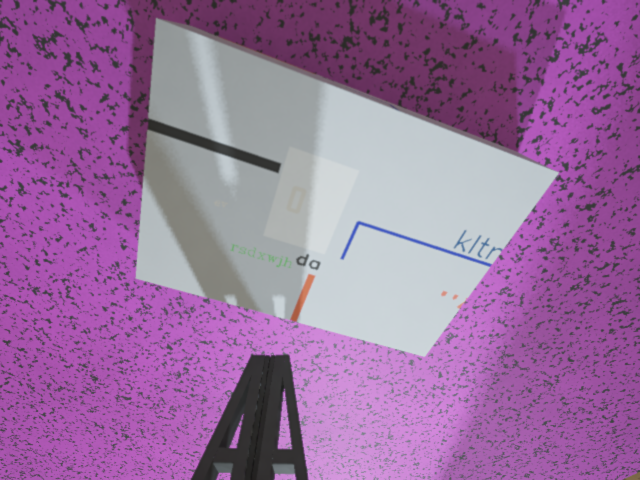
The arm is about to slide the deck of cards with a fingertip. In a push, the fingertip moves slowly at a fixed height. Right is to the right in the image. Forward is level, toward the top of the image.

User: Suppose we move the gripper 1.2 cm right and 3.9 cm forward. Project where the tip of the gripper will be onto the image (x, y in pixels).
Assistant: (304, 260)

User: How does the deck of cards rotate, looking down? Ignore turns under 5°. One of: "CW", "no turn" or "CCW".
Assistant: no turn
